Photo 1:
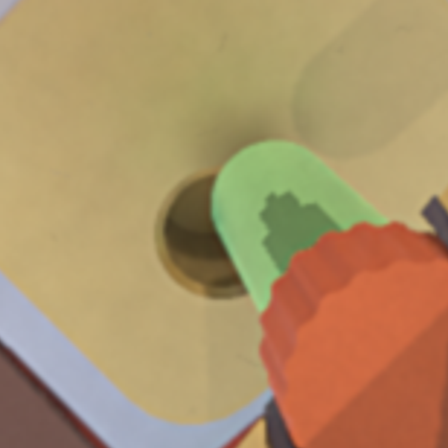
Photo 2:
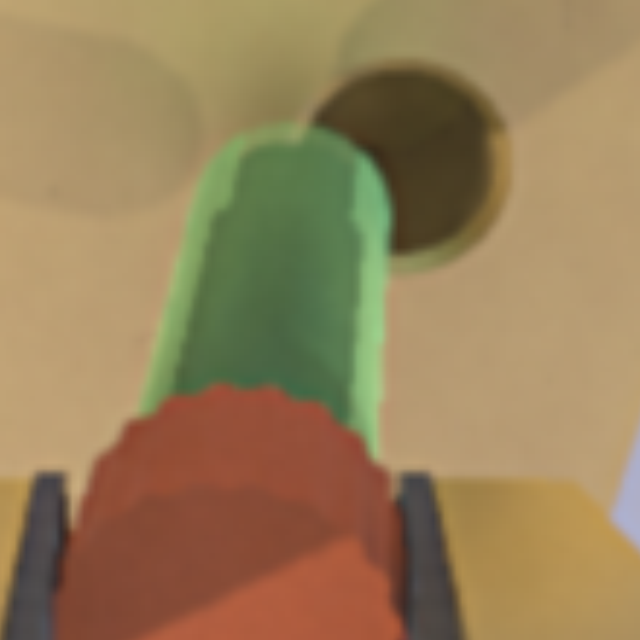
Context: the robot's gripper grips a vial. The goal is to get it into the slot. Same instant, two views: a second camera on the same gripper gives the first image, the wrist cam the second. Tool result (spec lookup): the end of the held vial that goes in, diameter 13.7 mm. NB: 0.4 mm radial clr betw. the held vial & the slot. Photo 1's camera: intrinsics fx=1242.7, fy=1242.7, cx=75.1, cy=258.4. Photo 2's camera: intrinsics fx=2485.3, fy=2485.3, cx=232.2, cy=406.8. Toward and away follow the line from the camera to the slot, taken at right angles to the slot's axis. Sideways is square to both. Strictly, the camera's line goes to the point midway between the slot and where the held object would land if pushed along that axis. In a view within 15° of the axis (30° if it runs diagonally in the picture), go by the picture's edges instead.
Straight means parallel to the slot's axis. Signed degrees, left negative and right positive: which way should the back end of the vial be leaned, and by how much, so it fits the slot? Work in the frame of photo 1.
-2°

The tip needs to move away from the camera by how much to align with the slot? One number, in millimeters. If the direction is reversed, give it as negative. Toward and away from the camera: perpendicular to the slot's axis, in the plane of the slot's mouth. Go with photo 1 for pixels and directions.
4

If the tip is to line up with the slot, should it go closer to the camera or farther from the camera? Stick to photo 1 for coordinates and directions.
Farther

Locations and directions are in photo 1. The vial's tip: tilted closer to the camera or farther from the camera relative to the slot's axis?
Farther
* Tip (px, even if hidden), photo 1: (272, 200)
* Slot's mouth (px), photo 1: (223, 233)
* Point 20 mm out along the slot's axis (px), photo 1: (241, 284)
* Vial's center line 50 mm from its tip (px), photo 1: (378, 339)
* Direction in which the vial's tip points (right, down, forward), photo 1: [0.00, -0.25, 0.97]
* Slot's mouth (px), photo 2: (398, 168)
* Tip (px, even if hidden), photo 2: (290, 212)
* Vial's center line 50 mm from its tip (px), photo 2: (238, 546)
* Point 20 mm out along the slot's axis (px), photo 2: (408, 268)
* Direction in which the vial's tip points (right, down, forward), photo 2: [0.07, -0.42, 0.91]
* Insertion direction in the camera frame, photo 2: [0.03, -0.42, 0.91]
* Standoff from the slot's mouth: 9 mm
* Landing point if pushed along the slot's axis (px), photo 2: (291, 168)
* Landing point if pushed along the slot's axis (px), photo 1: (262, 181)
